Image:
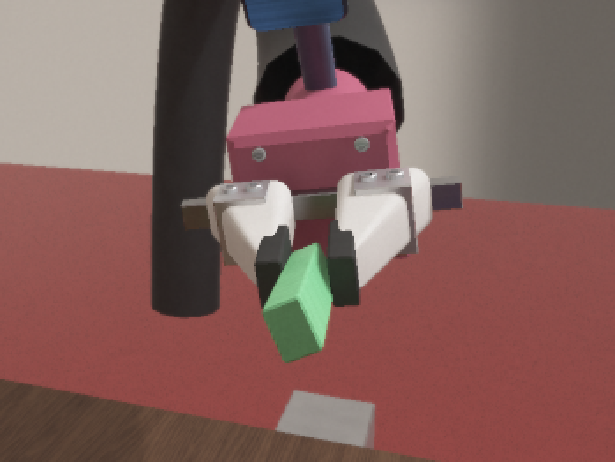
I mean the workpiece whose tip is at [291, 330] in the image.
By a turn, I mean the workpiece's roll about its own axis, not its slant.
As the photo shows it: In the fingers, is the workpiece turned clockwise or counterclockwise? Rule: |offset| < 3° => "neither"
counterclockwise
